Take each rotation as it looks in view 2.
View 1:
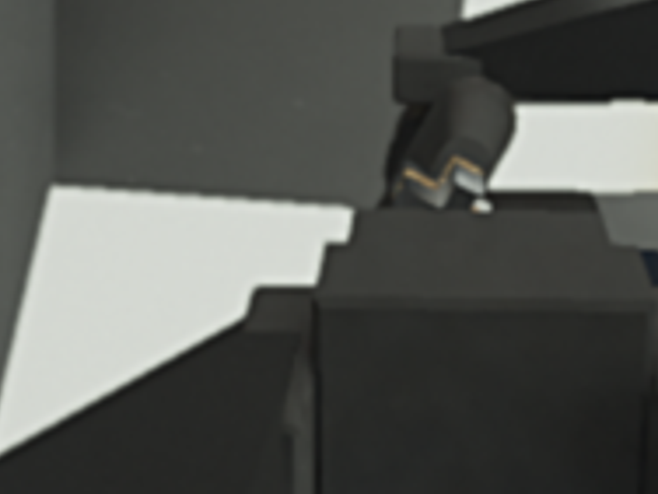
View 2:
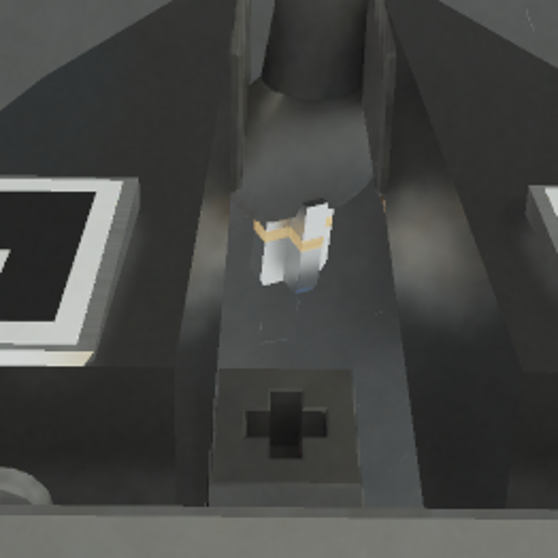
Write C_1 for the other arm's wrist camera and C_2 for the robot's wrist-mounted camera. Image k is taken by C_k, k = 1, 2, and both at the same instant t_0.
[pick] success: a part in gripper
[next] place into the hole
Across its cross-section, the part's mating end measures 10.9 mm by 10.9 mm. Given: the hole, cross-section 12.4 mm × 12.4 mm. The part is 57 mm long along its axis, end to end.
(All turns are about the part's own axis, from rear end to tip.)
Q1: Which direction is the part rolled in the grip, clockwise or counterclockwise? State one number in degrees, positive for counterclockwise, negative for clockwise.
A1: +29
